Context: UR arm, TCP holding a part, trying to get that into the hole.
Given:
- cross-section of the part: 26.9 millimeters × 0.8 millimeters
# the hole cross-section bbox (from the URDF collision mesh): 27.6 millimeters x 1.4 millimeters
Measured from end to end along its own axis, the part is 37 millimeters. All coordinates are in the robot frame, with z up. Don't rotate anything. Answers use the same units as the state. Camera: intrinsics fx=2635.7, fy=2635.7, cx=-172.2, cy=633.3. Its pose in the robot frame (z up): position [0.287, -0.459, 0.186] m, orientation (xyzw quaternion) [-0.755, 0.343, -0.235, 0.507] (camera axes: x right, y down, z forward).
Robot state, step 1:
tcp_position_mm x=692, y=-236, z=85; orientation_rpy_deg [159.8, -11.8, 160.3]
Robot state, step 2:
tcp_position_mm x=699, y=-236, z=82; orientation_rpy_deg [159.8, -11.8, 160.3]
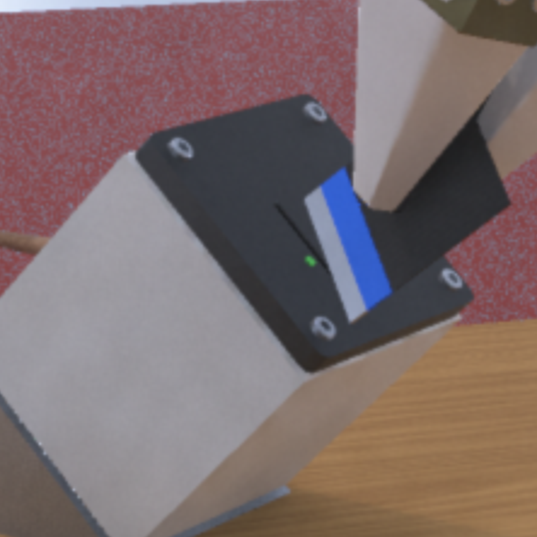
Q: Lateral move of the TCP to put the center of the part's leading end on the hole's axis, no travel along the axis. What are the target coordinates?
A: x=727, y=-230, z=88
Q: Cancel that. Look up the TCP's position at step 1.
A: x=692, y=-236, z=85
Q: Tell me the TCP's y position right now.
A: -236 mm
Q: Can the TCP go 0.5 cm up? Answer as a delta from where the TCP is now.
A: x=0, y=0, z=5
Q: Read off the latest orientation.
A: [159.8, -11.8, 160.3]
